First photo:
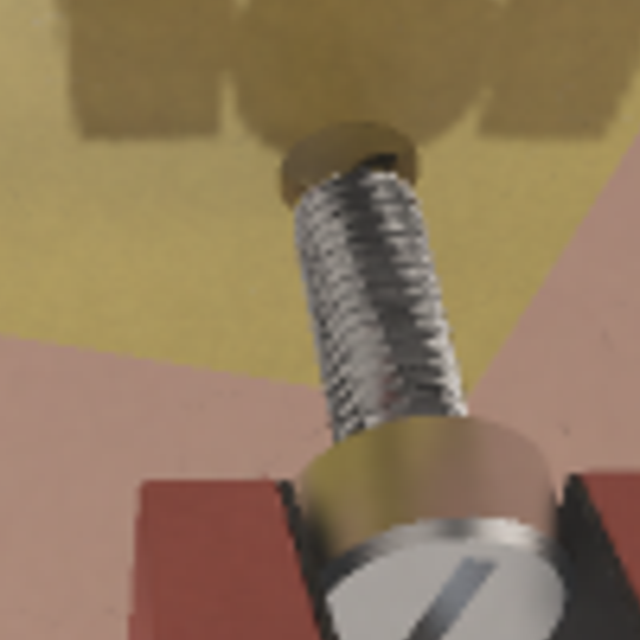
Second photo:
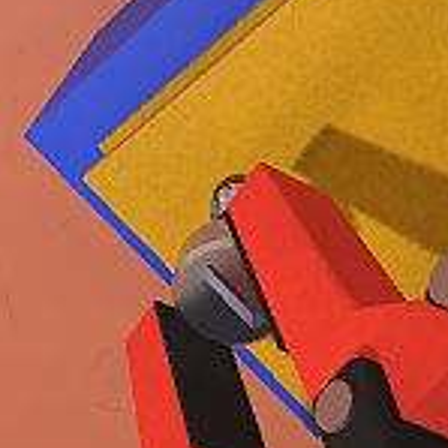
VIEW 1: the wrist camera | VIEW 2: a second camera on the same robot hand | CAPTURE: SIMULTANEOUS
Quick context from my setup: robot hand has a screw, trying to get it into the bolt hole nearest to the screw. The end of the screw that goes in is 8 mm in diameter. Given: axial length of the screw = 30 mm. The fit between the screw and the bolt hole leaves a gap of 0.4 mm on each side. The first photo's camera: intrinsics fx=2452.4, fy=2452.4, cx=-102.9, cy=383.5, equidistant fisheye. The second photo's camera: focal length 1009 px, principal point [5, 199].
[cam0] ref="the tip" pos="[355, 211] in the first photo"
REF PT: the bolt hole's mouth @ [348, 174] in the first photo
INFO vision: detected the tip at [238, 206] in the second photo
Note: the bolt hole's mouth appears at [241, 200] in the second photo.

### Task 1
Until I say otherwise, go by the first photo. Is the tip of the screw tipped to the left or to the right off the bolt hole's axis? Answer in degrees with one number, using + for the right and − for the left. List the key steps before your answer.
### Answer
Tip at [355, 211]
30 mm back along its center line: [438, 612]
If it were straight, that would be at [440, 613]
The difference has a component of 1.9 px to the left
At about 18.87 px/mm, that's 1.9 / 18.87 = 0.1 mm
Its rear end leans asin(0.1 / 30) = 0° that way
So: 0
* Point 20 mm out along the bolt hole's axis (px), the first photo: [403, 422]
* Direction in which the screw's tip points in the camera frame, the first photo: [-0.03, -0.75, 0.66]
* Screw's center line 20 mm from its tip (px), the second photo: [234, 261]
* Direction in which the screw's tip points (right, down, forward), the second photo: [0.24, -0.37, 0.90]
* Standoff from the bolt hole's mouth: 2.8 mm
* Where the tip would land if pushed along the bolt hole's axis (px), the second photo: [239, 199]
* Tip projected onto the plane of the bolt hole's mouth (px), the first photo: [347, 179]
